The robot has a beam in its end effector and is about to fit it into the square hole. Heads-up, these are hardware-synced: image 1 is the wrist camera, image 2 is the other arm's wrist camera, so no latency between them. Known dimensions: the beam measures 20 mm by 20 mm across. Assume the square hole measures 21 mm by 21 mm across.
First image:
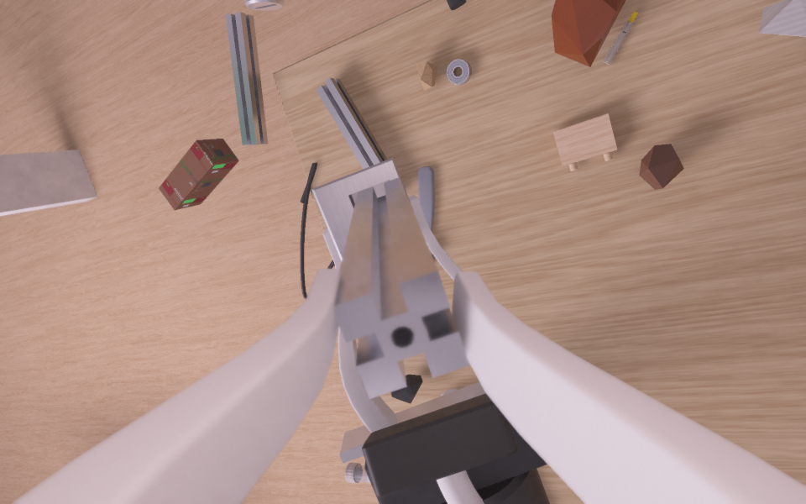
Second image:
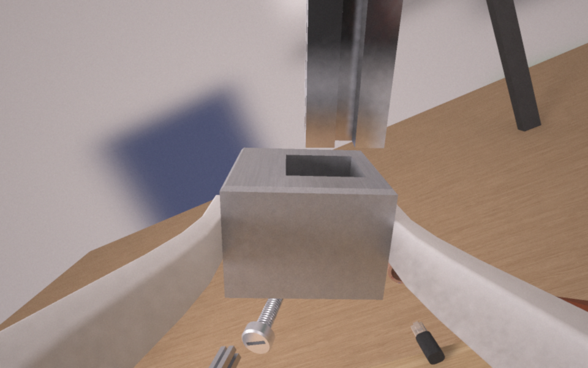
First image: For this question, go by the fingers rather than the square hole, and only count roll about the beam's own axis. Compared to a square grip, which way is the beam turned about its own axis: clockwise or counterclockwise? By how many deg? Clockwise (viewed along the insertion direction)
21° counterclockwise
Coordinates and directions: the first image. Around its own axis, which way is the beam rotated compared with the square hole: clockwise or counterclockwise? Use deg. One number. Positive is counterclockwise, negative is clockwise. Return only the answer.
-2
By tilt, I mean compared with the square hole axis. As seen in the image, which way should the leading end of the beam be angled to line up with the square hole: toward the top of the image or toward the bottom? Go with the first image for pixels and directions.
bottom
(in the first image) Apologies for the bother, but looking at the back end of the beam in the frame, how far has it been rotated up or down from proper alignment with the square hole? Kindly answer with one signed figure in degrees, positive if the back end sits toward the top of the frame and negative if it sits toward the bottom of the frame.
-7°
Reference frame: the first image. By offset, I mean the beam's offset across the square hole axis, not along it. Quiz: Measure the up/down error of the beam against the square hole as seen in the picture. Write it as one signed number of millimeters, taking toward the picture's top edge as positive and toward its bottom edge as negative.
+2.0 mm
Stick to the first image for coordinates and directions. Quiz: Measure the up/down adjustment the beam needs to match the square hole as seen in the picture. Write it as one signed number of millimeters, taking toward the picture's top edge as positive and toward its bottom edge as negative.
-2.0 mm
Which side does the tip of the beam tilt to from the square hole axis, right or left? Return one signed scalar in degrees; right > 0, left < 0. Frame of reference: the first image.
-1
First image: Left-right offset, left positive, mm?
-4.2 mm
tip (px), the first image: [385, 205]
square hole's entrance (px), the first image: [376, 208]
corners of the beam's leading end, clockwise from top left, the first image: [357, 191], [399, 177], [413, 217], [372, 232]
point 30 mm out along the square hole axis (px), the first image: [376, 213]
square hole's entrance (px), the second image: [322, 164]
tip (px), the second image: [340, 135]
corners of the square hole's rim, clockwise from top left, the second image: [285, 154], [351, 156], [366, 177], [285, 175]
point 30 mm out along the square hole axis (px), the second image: [328, 53]
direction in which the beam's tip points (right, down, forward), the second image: [0.00, 0.90, 0.45]
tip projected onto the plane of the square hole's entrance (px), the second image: [338, 164]
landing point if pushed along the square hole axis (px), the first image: [385, 203]
